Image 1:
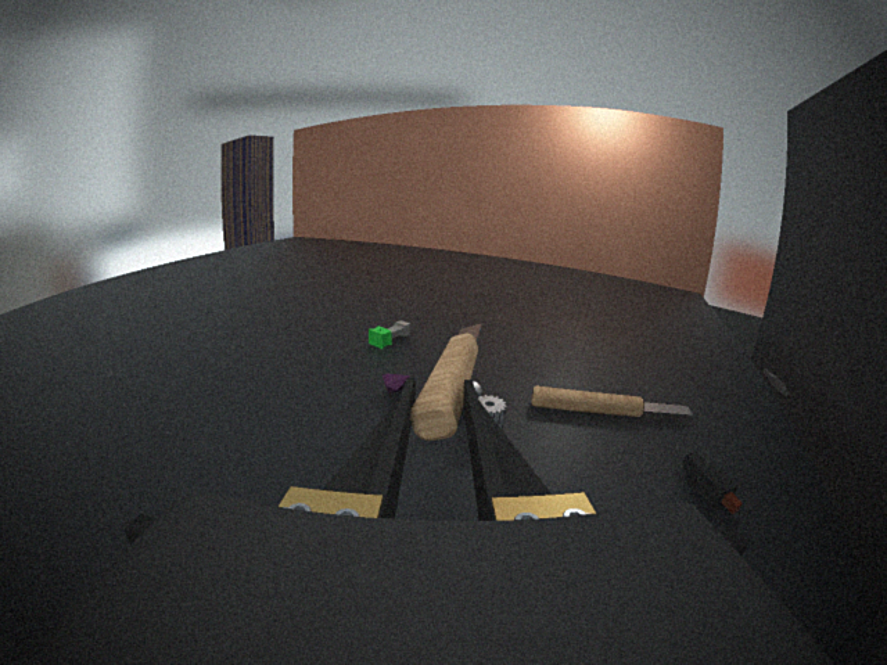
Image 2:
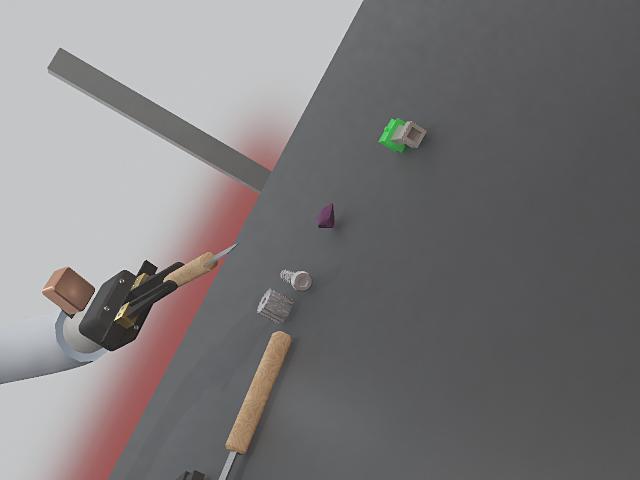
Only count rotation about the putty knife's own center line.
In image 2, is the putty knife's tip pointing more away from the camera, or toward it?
toward
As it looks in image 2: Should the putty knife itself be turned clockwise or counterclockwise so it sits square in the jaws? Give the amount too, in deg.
19 degrees counterclockwise
